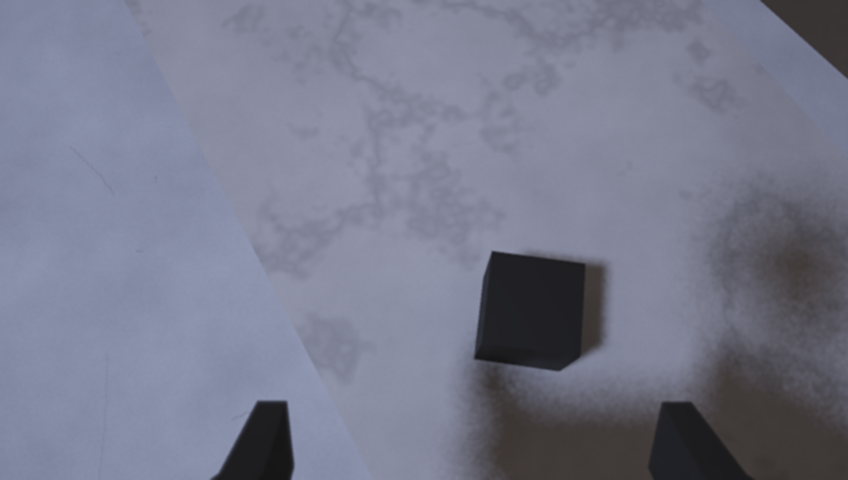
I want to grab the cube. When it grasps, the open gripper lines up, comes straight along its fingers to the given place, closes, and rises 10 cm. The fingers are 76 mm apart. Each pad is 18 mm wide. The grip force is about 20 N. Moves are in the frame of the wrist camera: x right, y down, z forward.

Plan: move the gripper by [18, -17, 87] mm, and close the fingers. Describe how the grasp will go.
It's held firmly, and lifts cleanly.

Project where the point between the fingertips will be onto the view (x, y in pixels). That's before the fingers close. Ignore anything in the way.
[503, 307]
